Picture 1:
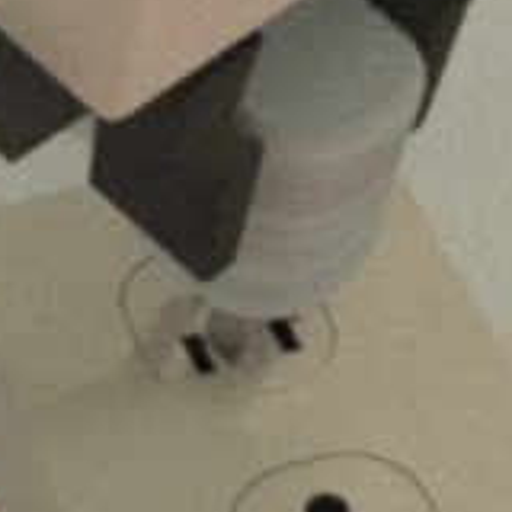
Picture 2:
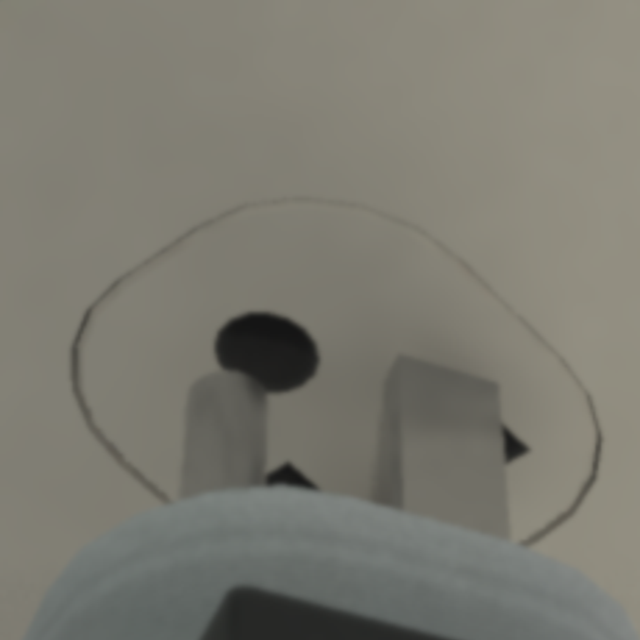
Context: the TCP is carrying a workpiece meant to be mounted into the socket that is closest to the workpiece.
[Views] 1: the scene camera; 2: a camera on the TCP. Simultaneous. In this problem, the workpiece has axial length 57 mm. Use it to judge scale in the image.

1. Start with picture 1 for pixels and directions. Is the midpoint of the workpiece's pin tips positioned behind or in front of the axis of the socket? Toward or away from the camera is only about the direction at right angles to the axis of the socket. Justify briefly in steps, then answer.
Picture 1: tip at (226, 306), socket at (227, 317)
Picture 2: tip at (320, 420), socket at (333, 414)
Let g be the gap along the axis, d the offset away from picture 1's camera, and s the offset to the right in picture 1
s ≈ -0.3 mm
In picture 1 it looks 1.5 mm out along the axis: 0.67 g + 0.74 d = 1.5
In picture 2 it looks 0.5 mm out along the axis: 0.68 g - 0.65 d - 0.33 s = 0.5
Solving: g = 1.4 mm, d = 0.8 mm
Answer: behind
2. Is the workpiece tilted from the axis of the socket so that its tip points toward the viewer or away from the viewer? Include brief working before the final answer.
Tip at (226, 306)
50 mm back along its center line: (289, 79)
If it were straight, that would be at (245, 48)
The difference has a component of 25.0 px toward the viewer
At about 5.27 px/mm, that's 25.0 / 5.27 = 4.7 mm
Its back end leans asin(4.7 / 50) = 5° that way, so its tip points away from the viewer
Answer: away
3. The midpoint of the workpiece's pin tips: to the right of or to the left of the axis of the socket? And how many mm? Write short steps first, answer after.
Tip at (226, 306), socket at (227, 317)
Gap along the axis ≈ 1.4 mm
Pushed straight in, it lands at (225, 312)
Its miss has a component of 2.2 px to the left
Scale that way ≈ 7.08 px/mm
Offset = 2.2 / 7.08 = 0.3 mm
Answer: 0.3 mm left
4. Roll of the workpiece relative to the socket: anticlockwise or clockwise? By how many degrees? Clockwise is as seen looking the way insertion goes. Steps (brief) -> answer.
Across its tip, its midline runs from (185, 269) to (267, 342)
Matched to the socket, that would run from (206, 261) to (246, 352)
So it's rolled about 25° anticlockwise
Answer: 25 degrees anticlockwise
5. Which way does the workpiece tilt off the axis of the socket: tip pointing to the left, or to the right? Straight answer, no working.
left
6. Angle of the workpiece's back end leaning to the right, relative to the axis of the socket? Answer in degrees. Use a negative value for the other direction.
7
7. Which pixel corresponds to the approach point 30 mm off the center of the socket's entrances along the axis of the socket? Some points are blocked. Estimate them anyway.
(239, 168)
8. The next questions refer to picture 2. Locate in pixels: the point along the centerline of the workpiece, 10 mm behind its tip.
(320, 549)
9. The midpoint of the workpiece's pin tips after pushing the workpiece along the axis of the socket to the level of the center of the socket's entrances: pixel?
(324, 404)
